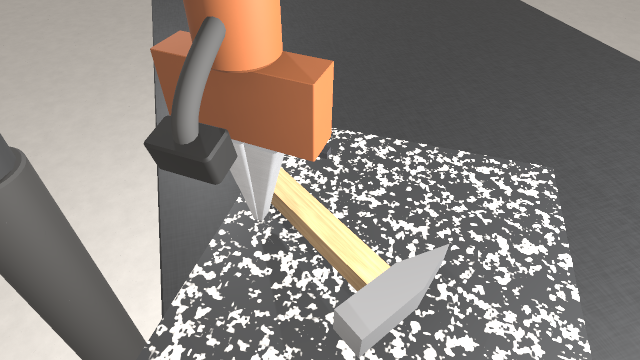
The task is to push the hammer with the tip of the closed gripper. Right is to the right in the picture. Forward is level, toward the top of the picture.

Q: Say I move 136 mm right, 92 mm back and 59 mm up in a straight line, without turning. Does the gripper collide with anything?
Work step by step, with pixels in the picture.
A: Path of the gripper's tip: [261, 215] to [436, 260]
Height above the table: 12 mm to 71 mm
Nothing is in the way.
Answer: No.
